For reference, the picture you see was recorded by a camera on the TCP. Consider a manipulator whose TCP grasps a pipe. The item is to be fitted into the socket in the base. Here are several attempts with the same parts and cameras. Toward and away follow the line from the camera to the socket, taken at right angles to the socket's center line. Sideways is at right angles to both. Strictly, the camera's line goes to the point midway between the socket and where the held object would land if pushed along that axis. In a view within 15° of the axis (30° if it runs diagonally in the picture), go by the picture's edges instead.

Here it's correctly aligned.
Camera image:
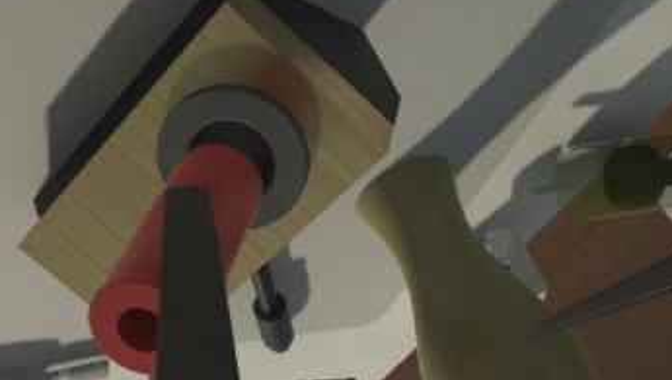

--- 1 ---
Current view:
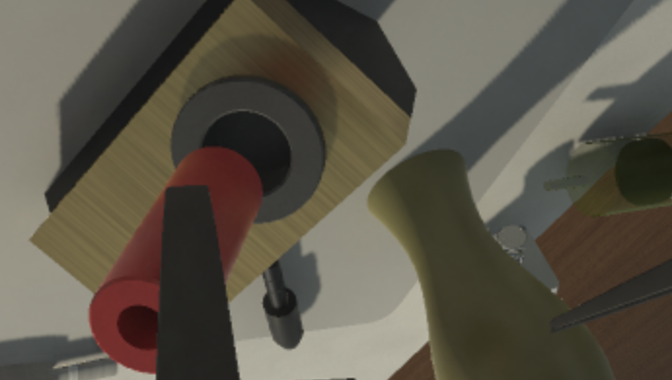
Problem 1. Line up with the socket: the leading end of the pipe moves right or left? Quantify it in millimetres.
right, 2.0 mm

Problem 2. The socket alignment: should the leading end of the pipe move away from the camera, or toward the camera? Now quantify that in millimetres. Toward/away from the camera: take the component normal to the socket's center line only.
toward, 4.1 mm

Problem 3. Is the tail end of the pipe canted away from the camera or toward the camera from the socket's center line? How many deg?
toward, 1°
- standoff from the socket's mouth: 11.5 mm

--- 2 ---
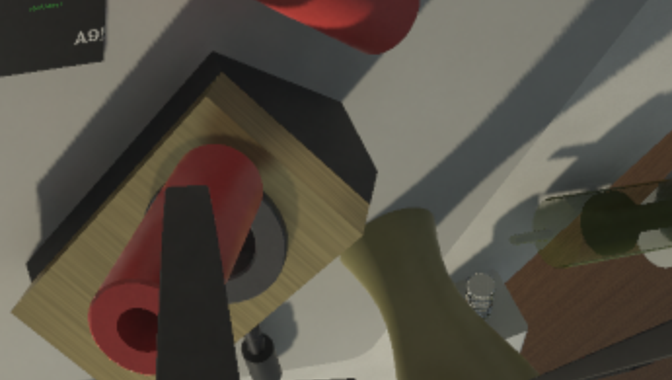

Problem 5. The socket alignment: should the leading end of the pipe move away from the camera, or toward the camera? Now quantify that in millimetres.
away, 19.1 mm

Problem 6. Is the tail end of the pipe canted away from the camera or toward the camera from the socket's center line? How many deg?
toward, 1°
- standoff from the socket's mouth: 9.4 mm

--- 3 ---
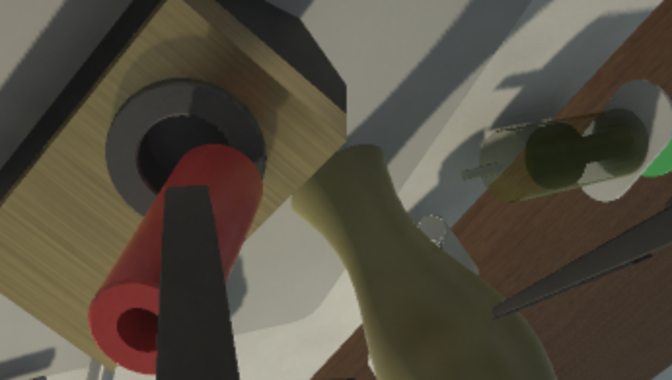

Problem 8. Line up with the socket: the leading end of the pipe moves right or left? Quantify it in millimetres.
left, 8.1 mm

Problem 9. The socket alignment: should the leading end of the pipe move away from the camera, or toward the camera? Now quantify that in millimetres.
toward, 2.1 mm

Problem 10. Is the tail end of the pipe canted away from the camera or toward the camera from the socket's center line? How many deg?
away, 2°
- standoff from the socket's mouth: 3.2 mm

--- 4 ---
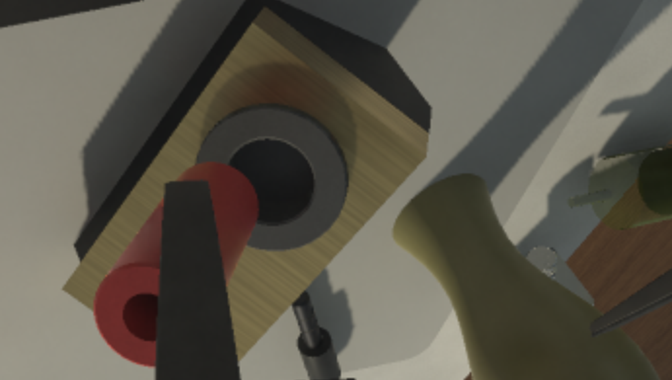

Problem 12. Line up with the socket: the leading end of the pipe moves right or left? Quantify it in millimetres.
right, 8.4 mm

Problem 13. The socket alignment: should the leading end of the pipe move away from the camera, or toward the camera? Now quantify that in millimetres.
toward, 4.9 mm

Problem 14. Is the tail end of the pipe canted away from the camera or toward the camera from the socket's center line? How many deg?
toward, 4°
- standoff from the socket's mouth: 12.1 mm

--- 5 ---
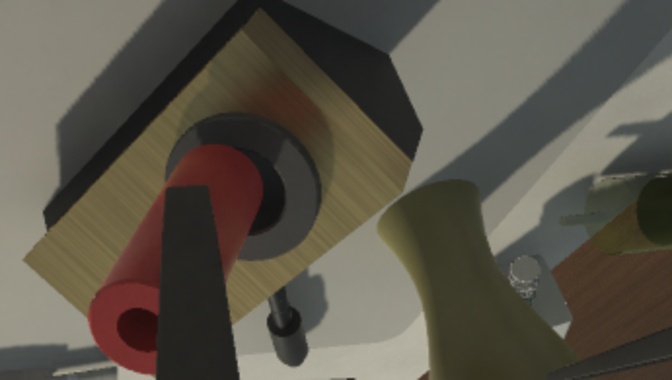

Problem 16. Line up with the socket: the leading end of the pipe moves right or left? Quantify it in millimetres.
right, 4.5 mm

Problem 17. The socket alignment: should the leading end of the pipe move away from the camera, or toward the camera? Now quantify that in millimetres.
away, 0.3 mm

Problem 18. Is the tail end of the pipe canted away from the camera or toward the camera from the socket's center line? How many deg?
toward, 2°
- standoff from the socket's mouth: 3.1 mm

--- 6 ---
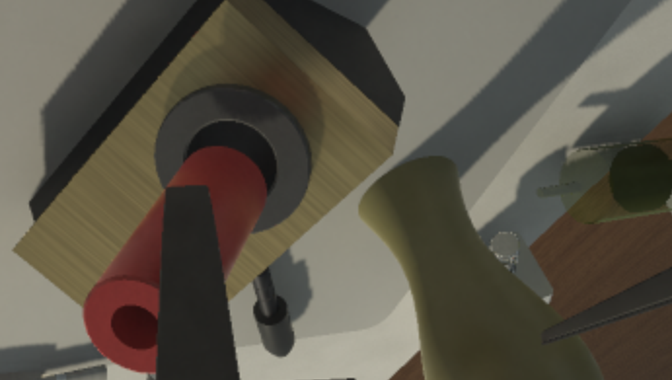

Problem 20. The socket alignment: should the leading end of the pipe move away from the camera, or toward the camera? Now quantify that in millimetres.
toward, 2.5 mm

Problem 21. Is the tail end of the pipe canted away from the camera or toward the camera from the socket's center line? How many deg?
0°
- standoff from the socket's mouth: 6.2 mm

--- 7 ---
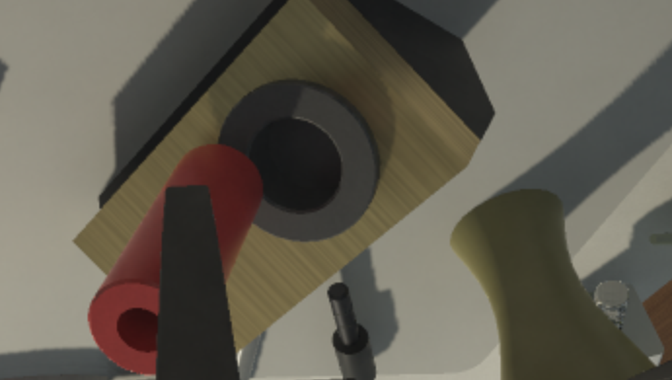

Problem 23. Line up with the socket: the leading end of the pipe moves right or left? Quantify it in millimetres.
right, 8.2 mm

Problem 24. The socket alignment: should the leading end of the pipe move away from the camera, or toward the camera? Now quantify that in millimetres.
toward, 14.7 mm
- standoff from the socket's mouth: 1.9 mm
